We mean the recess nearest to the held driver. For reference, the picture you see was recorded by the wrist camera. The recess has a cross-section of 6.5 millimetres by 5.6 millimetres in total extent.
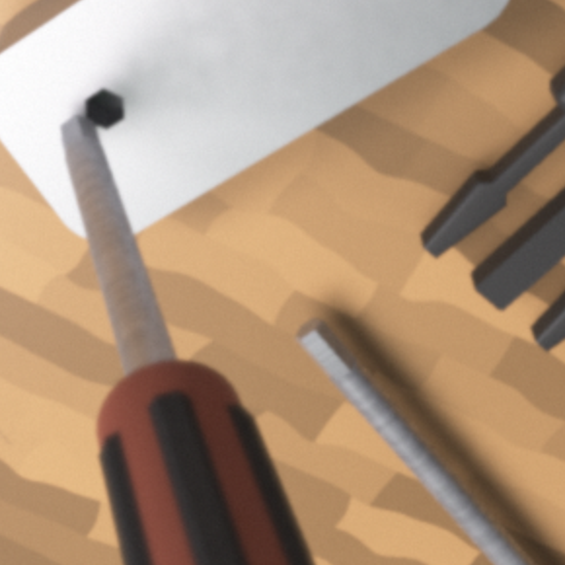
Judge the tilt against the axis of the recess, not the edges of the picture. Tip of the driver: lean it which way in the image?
Right
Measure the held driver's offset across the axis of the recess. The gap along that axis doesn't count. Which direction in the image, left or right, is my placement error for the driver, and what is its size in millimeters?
Left, 3 mm
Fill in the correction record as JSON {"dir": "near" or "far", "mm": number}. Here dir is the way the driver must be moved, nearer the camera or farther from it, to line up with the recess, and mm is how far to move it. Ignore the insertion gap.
{"dir": "near", "mm": 3}
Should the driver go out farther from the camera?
No
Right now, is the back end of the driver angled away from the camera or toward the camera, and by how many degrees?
Toward the camera, 5 degrees
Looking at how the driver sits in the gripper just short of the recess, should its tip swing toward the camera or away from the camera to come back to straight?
Its tip should swing 5° toward the camera.
